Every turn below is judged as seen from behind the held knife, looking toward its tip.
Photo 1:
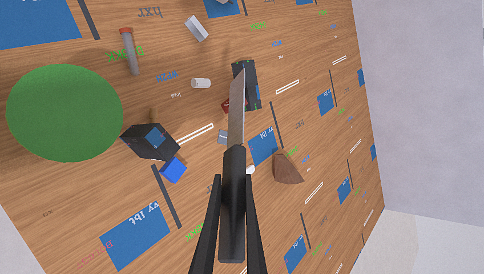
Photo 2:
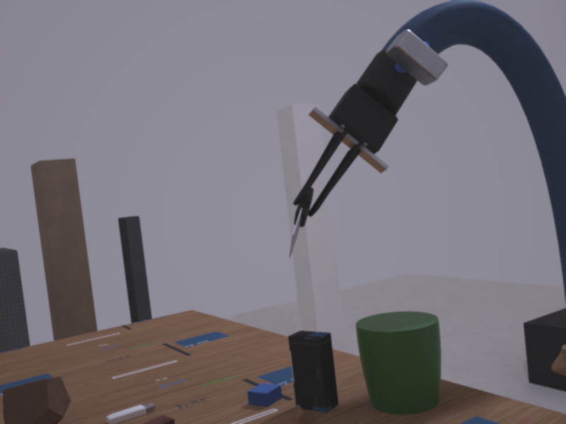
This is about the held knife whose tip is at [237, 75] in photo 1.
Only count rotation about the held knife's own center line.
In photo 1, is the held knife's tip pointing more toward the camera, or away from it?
away

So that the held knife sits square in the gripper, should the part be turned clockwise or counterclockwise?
counterclockwise

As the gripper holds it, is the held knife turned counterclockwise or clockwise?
clockwise
